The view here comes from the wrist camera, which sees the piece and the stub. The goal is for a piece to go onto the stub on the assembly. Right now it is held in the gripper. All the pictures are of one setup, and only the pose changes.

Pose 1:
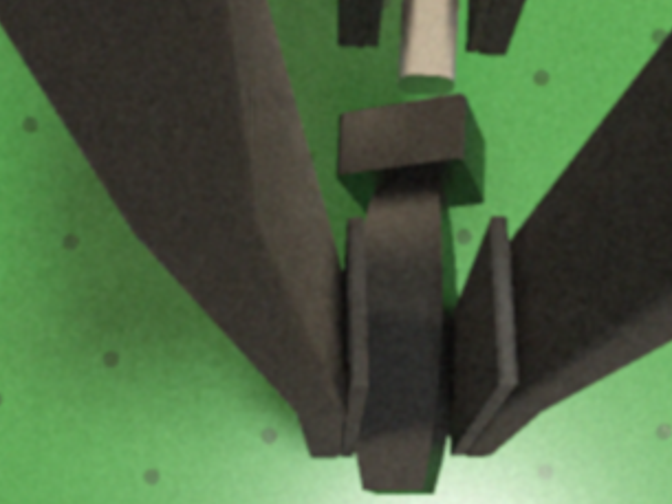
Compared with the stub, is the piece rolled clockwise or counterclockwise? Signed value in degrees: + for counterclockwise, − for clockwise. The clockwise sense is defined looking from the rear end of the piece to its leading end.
22.8
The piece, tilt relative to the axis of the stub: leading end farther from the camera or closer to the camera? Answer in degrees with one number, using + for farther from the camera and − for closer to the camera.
-0.4
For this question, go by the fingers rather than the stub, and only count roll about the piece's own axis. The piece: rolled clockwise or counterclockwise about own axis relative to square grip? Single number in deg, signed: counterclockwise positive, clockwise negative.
23.0
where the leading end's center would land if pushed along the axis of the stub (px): [416, 84]
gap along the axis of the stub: 8.3 mm

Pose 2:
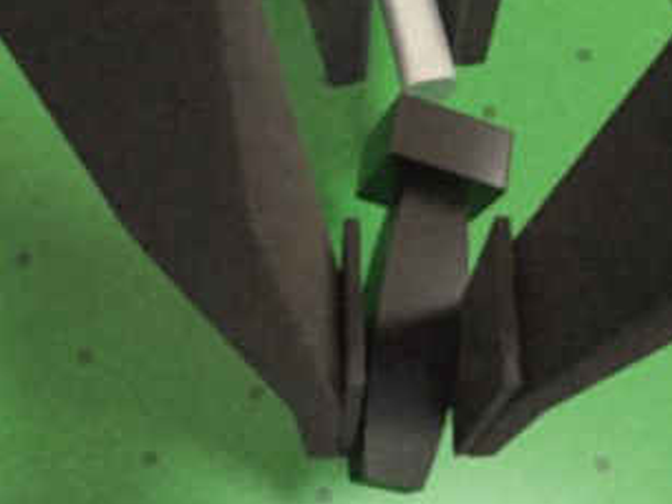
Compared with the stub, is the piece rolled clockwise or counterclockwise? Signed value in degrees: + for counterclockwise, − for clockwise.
-18.3
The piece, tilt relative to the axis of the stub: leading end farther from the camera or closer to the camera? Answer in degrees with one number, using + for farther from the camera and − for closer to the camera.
0.0
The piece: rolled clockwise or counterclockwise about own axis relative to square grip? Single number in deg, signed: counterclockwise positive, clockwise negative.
-18.0
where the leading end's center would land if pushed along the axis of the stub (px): [422, 82]
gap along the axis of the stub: 11.8 mm

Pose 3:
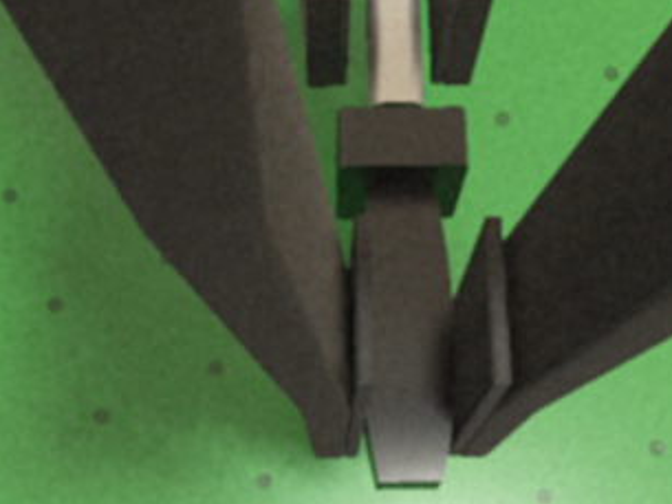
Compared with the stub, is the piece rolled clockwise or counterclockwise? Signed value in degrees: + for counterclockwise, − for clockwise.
0.0
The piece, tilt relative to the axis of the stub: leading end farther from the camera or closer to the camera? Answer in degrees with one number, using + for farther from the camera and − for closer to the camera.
0.0
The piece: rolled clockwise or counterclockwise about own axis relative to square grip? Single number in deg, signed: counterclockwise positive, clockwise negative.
0.0
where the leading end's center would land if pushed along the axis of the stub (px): [396, 112]
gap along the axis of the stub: 5.0 mm

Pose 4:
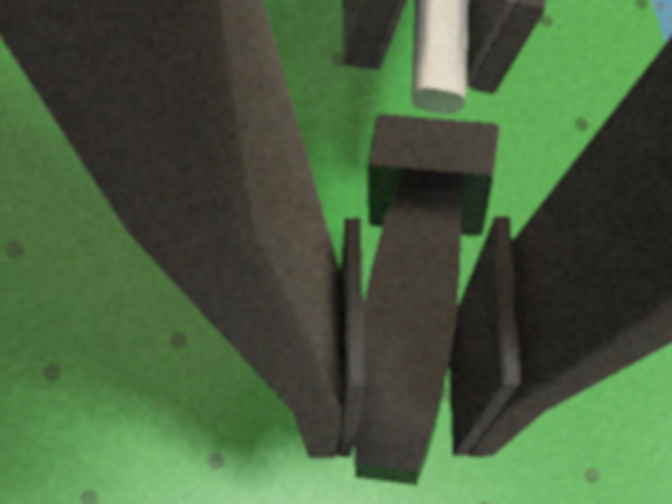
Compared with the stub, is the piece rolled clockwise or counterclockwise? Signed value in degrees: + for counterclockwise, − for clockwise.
16.1
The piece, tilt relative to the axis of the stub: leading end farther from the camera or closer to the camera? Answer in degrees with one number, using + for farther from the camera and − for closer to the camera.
4.3
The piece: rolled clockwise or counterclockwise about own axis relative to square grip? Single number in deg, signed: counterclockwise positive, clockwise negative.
4.4
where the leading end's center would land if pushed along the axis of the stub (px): [436, 110]
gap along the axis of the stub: 9.0 mm

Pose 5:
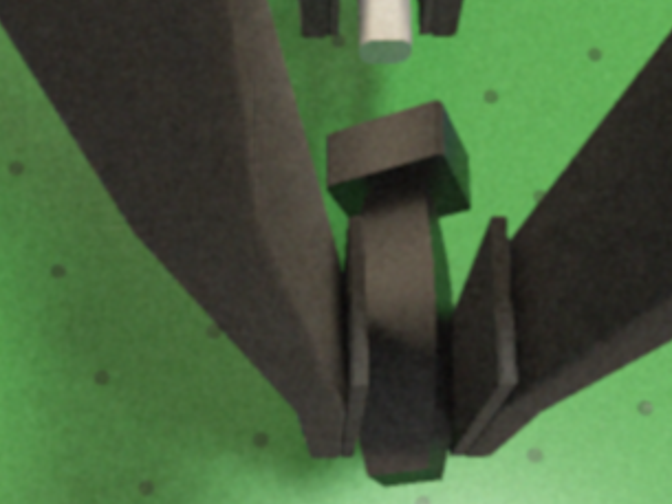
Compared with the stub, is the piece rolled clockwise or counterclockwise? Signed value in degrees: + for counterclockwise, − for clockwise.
26.3
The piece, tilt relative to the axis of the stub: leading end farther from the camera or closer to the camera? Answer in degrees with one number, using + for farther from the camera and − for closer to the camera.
2.1
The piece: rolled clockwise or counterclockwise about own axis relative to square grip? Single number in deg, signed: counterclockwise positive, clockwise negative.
26.3
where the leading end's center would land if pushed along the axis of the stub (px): [394, 51]
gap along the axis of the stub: 20.9 mm

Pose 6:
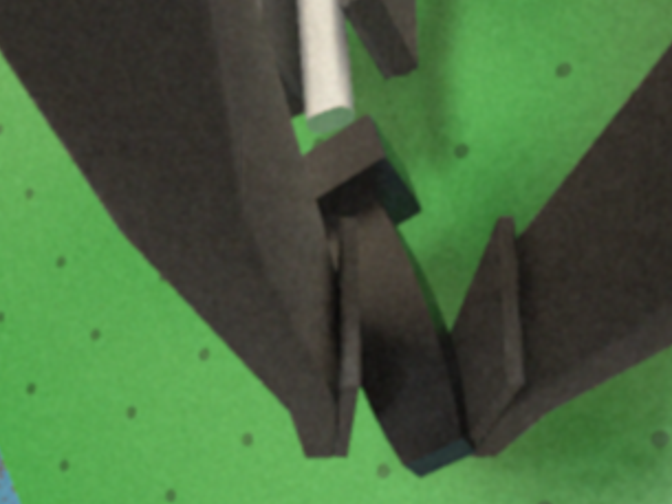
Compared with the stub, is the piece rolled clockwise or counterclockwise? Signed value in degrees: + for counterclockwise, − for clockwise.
1.2
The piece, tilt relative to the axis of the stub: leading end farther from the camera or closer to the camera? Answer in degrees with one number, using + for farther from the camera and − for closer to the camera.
10.1
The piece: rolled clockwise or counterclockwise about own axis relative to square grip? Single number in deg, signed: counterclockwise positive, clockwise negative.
29.7
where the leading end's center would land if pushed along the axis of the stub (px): [333, 101]
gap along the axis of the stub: 16.0 mm

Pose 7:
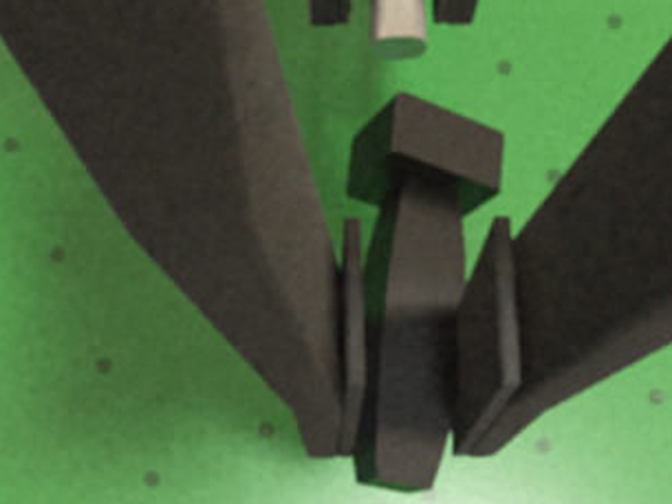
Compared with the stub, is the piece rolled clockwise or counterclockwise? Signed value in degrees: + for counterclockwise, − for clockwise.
-25.2
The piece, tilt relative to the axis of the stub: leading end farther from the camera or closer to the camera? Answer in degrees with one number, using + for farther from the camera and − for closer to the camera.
1.2
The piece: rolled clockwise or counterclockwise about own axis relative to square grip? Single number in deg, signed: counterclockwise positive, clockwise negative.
-25.2
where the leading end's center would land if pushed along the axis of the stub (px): [423, 49]
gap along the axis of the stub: 17.3 mm

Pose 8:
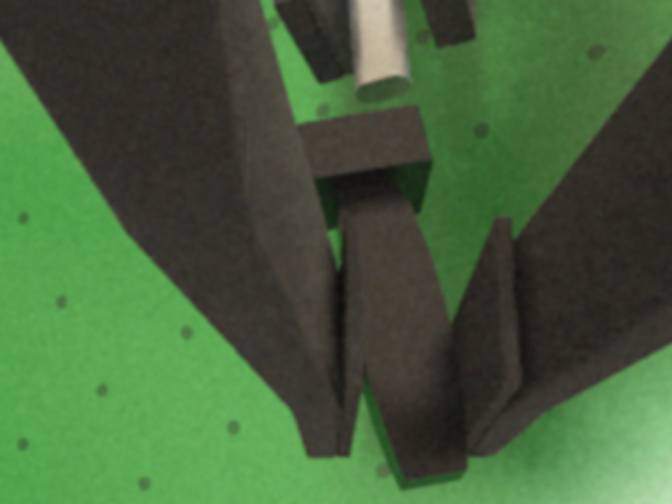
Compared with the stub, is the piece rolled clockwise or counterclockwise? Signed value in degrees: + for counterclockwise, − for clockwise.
-21.8
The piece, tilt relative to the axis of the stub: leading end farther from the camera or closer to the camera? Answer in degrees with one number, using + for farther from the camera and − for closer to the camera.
0.6
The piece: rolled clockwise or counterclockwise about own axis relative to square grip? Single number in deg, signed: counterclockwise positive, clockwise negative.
-0.7
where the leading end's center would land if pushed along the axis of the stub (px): [351, 100]
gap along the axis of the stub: 9.0 mm
